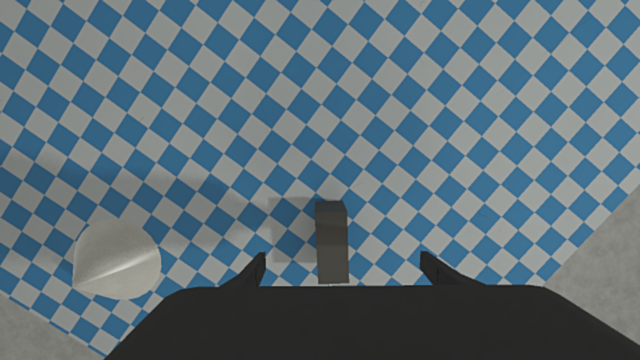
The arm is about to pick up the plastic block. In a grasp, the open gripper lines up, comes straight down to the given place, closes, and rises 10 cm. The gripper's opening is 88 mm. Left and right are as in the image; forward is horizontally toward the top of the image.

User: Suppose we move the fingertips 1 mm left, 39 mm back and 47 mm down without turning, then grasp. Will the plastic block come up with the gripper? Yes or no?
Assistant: No

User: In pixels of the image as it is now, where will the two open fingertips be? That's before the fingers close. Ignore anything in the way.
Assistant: (278, 280) and (391, 279)

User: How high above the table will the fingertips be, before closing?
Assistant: 15 mm
